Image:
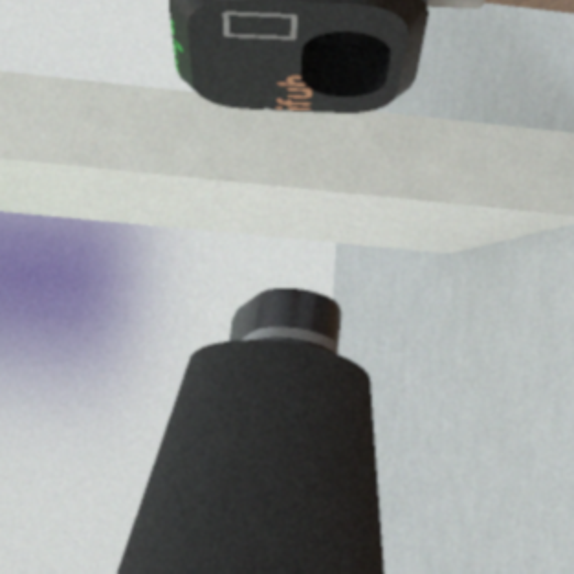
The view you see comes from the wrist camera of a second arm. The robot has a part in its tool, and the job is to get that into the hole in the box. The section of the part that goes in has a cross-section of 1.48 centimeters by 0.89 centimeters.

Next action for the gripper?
Tilt the part's tail end 5° to the right, pivoting on its tip. Twist it 23° anticlockwise, as seen from its tail end. Move the part 5.2 mm to the right and 2.2 mm toward the viewer. Then guide it straight in.
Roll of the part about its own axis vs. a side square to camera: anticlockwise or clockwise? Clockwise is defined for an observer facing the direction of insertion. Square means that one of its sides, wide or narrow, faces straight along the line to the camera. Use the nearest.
clockwise
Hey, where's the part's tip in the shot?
(286, 310)
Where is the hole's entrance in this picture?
(344, 65)
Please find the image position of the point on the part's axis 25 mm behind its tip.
(254, 562)
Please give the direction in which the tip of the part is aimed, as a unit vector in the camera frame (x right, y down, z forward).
[0.13, -0.87, 0.48]
